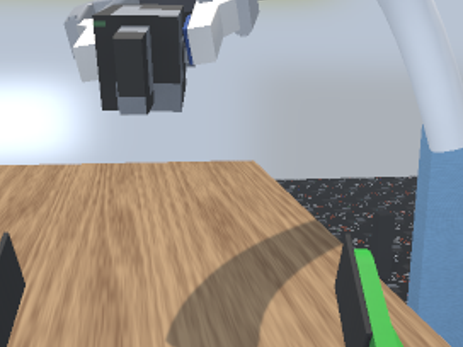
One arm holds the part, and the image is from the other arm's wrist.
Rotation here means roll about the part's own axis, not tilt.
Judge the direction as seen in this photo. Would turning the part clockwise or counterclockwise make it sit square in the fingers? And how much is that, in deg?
9.1 degrees counterclockwise

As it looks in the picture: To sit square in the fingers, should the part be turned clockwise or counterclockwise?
Counterclockwise

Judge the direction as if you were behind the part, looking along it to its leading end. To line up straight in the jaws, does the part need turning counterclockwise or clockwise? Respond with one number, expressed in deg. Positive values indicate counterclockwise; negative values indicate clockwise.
-9.1
